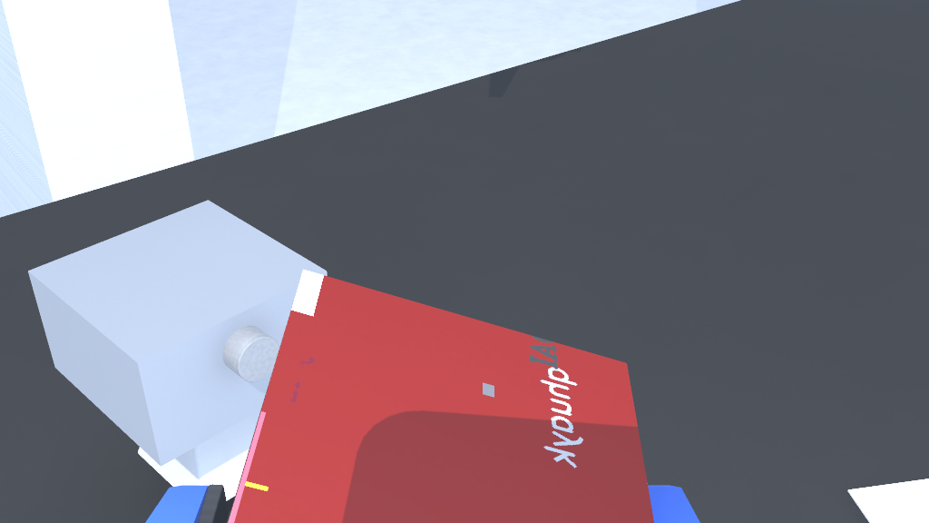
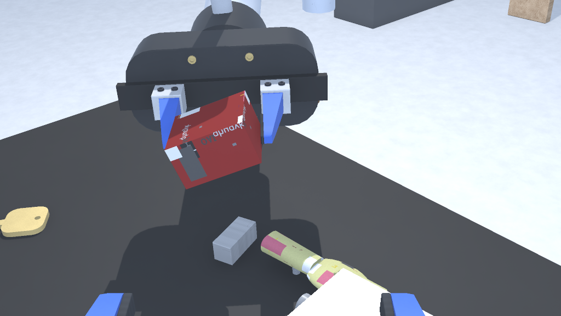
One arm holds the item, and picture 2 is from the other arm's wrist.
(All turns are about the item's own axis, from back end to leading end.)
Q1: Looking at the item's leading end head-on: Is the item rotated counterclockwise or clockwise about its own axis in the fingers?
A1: Counterclockwise
